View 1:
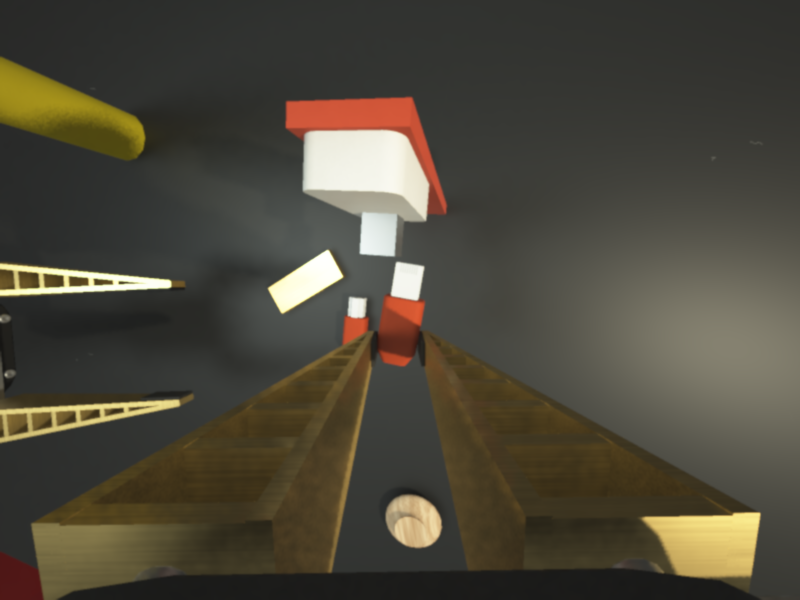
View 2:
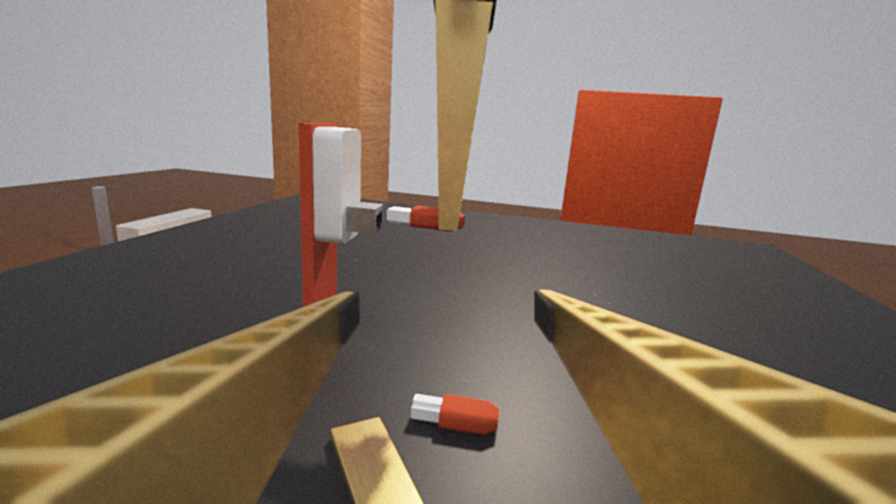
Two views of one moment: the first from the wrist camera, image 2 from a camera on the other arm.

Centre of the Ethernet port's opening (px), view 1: [381, 255]
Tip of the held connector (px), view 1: [410, 264]
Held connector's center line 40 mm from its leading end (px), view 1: [396, 350]
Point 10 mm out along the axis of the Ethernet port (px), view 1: [380, 277]
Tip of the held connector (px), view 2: [390, 213]
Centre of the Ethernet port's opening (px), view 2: [379, 218]
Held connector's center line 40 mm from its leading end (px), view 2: [454, 221]
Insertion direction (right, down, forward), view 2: [-0.99, -0.10, 0.11]
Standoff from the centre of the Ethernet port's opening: 3.0 mm
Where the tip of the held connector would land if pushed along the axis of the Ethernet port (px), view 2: [385, 212]
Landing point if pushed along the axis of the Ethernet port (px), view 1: [411, 257]
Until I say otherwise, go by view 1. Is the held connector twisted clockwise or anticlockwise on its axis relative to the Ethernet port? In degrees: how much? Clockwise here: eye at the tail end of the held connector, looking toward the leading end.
Clockwise, 3.8°
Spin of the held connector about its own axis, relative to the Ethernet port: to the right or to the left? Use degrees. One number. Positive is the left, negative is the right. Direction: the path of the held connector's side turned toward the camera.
-3.8
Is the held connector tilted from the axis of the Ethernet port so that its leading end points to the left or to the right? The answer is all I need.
Right
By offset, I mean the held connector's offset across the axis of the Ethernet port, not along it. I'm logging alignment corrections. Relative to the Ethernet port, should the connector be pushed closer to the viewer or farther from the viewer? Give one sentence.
It should be pushed farther from the viewer.
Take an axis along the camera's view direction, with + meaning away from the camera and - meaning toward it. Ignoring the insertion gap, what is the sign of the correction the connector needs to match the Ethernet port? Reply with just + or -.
+
